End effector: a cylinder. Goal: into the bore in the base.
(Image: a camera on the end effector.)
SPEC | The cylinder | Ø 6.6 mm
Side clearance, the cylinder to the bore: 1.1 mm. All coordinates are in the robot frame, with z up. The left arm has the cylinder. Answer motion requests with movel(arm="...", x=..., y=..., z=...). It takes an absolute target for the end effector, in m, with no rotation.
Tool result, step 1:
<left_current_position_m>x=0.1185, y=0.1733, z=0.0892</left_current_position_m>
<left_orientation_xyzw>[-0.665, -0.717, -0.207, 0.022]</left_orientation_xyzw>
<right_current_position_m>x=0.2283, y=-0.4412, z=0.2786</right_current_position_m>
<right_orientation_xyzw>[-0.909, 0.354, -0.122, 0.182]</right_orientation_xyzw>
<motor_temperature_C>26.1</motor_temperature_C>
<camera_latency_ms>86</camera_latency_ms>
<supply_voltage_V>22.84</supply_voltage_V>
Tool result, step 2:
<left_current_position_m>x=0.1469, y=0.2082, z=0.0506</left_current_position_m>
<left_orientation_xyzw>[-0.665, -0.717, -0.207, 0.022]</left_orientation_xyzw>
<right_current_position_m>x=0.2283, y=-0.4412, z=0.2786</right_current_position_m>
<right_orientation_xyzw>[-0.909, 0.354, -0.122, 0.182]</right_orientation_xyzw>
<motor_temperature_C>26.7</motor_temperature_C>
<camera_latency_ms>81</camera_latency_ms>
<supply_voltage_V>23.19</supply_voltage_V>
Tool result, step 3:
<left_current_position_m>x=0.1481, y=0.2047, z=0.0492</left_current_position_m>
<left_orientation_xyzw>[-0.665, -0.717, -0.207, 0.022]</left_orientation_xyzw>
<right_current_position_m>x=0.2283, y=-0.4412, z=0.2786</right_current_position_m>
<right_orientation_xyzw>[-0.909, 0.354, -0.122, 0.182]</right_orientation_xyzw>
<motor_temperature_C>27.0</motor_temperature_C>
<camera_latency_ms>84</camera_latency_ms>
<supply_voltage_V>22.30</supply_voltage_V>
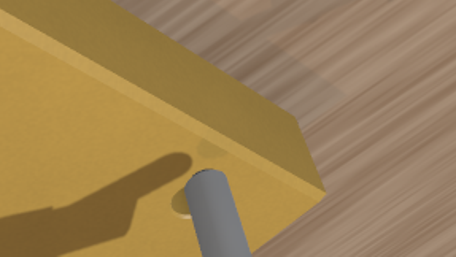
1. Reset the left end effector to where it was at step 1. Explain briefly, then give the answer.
Now at x=0.1481, y=0.2047, z=0.0492
Move by x=-0.0296, y=-0.0314, z=0.0400
x: 0.1481 - 0.0296 = 0.1185
y: 0.2047 - 0.0314 = 0.1733
z: 0.0492 + 0.0400 = 0.0892
Answer: movel(arm="left", x=0.1185, y=0.1733, z=0.0892)
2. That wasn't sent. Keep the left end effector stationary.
movel(arm="left", x=0.1481, y=0.2047, z=0.0492)
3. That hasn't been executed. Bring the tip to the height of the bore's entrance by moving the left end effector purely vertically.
movel(arm="left", x=0.1481, y=0.2047, z=0.0445)
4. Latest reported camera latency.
84 ms
